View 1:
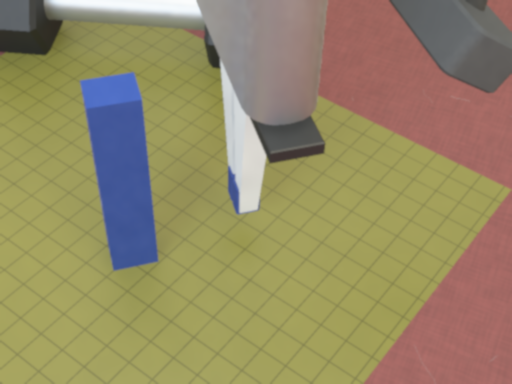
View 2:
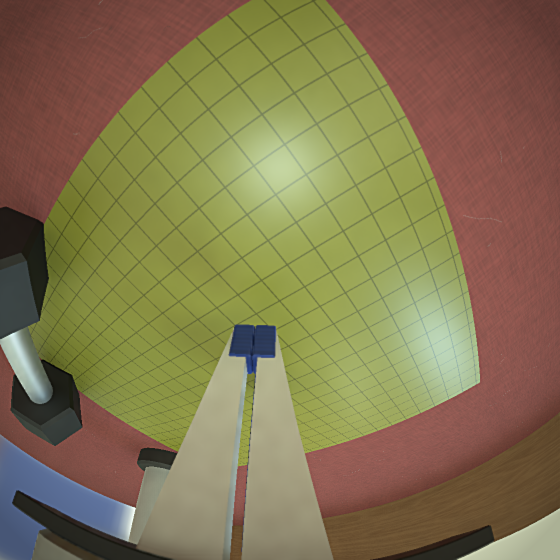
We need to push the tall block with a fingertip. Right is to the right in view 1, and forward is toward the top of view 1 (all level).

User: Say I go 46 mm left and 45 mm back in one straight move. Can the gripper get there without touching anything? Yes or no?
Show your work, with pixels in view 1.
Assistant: Path of the gripper's tip: (243, 200) to (143, 270)
Height above the table: 16 mm to 16 mm
After 48 mm, a finger hits the tall block at (133, 76).
Answer: No
